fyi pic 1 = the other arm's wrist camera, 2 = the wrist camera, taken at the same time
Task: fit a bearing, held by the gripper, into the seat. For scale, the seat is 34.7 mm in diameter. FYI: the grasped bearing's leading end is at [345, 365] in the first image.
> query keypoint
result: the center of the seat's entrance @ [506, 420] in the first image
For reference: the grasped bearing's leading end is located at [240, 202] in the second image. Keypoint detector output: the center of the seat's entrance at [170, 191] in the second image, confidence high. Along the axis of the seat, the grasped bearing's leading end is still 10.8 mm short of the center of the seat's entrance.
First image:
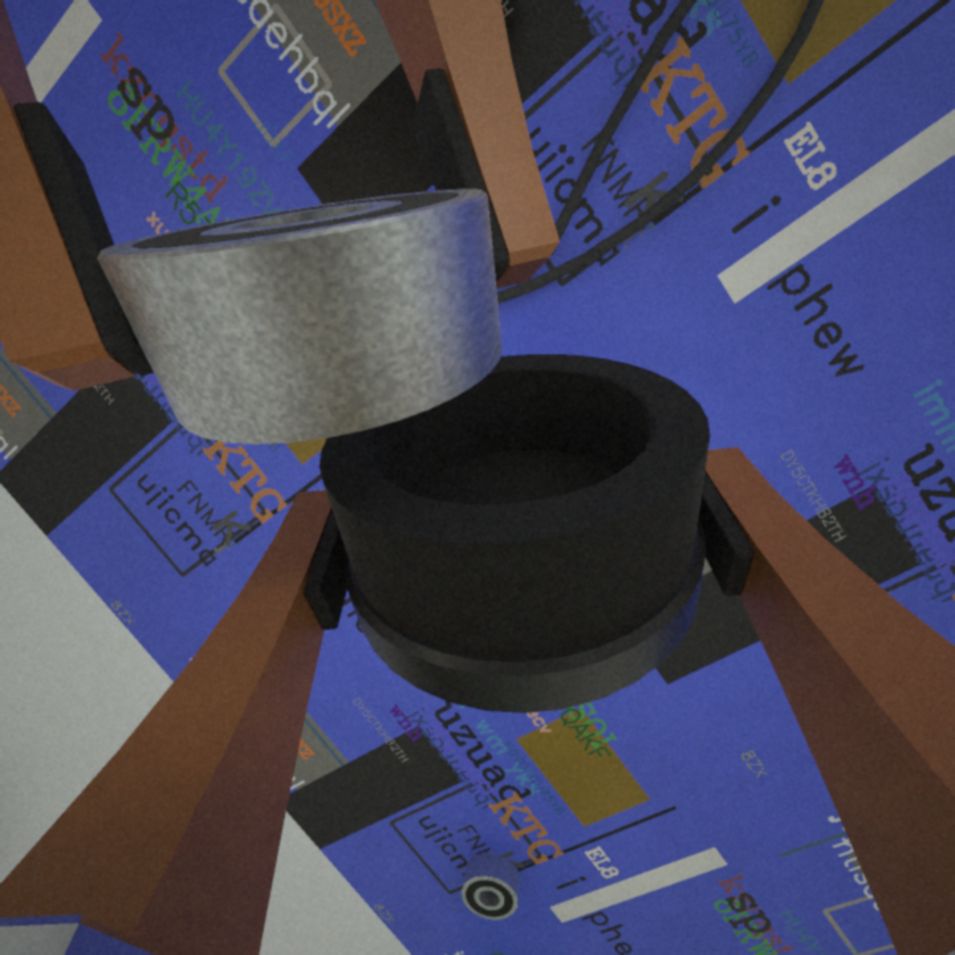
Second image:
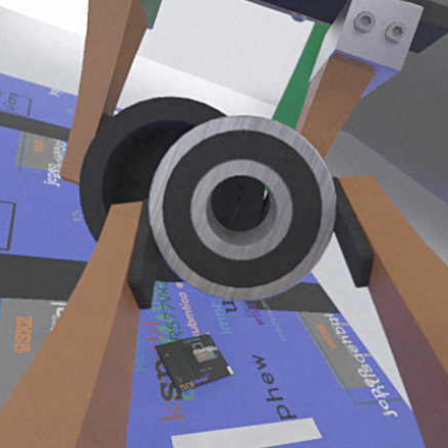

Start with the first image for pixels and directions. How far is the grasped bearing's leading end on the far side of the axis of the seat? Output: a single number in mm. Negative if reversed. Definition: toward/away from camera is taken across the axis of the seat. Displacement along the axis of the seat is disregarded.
-2
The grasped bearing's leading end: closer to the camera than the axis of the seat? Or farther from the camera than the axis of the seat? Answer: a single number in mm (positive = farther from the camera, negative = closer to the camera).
-2
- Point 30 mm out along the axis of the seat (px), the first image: [478, 131]
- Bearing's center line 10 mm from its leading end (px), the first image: [318, 268]
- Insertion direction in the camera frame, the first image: [0.12, 0.83, 0.54]
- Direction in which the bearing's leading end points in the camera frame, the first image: [0.12, 0.83, 0.54]
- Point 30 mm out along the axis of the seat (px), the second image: [140, 204]
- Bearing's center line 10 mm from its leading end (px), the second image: [240, 207]
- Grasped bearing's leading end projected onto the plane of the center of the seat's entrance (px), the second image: [239, 198]
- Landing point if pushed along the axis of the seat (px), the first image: [369, 450]
